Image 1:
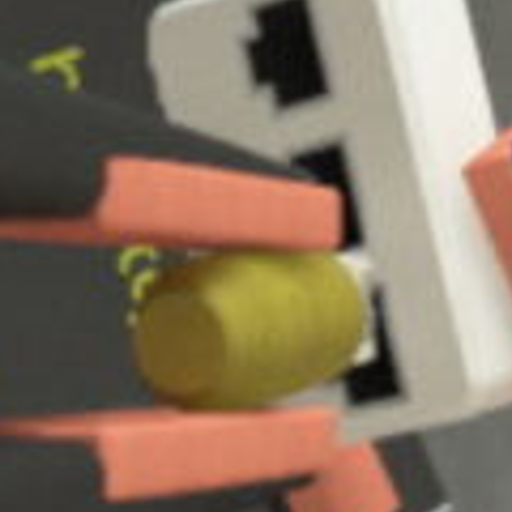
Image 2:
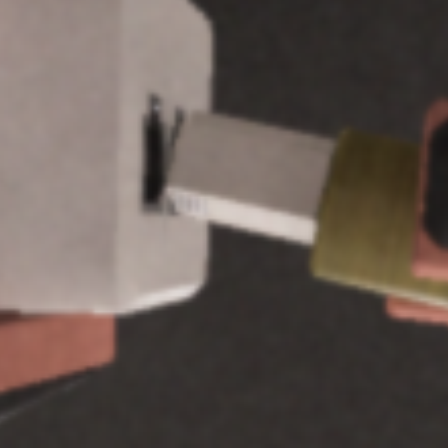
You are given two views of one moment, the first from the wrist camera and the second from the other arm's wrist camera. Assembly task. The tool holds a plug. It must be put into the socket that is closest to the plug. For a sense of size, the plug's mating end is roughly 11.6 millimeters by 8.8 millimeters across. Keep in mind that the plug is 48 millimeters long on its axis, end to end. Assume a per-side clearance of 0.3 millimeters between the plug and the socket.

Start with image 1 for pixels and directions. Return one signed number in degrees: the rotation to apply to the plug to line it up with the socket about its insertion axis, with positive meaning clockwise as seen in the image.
-12
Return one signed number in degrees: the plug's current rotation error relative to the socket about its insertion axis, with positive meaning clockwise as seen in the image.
12
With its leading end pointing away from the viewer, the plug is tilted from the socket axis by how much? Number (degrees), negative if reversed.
12
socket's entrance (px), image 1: (363, 350)
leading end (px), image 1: (345, 306)
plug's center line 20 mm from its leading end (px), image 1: (285, 319)
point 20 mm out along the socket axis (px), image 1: (272, 373)
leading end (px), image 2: (178, 167)
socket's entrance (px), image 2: (153, 166)
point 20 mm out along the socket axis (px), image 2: (362, 169)
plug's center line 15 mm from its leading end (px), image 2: (326, 201)
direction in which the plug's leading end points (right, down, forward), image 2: [-0.97, -0.22, 0.14]
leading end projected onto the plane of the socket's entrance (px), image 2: (161, 167)
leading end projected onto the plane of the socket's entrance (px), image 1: (352, 305)
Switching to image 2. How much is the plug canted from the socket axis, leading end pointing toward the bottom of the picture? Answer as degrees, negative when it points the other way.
-12
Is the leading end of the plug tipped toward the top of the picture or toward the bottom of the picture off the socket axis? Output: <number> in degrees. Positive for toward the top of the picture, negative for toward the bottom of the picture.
12
